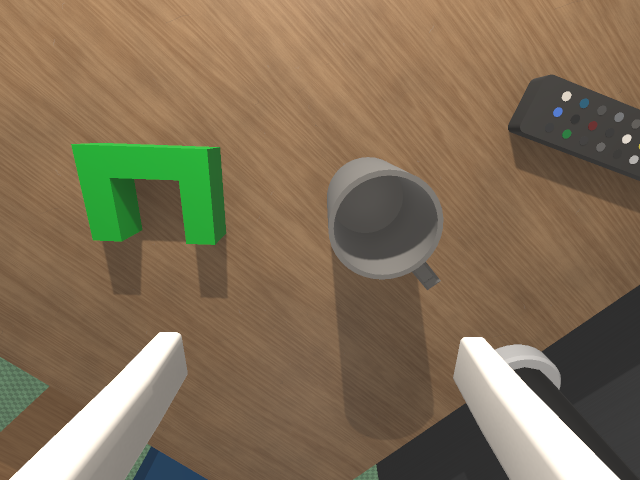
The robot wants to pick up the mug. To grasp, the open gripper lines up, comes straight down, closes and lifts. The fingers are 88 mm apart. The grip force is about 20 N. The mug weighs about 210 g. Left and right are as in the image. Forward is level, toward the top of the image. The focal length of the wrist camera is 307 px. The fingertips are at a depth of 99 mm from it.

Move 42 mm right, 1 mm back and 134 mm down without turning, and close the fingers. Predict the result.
It's held firmly, and lifts cleanly.

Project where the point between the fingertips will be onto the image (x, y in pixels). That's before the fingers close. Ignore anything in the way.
(379, 232)
